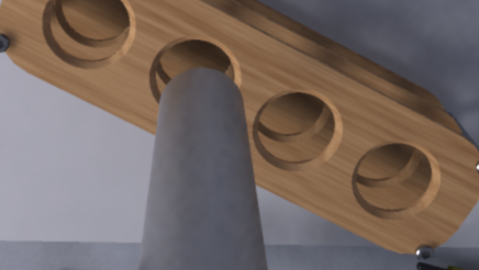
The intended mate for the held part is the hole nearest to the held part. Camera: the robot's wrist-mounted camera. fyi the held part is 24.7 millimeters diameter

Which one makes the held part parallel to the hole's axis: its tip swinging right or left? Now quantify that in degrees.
0.0 degrees
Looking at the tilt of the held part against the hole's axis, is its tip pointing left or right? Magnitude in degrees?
0.0 degrees
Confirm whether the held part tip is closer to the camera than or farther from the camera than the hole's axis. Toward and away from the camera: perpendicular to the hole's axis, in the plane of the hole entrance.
Closer
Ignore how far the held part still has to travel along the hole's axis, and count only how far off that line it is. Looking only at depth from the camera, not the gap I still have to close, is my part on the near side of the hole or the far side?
It's on the near side.
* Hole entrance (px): [195, 79]
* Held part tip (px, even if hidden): [201, 104]
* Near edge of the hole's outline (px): [195, 41]
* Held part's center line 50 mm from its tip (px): [202, 193]
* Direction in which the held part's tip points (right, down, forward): [0.00, -0.25, 0.97]
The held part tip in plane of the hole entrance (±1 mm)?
No
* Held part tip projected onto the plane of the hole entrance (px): [201, 70]
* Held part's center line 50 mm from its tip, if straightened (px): [202, 193]
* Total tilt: 0.0 degrees
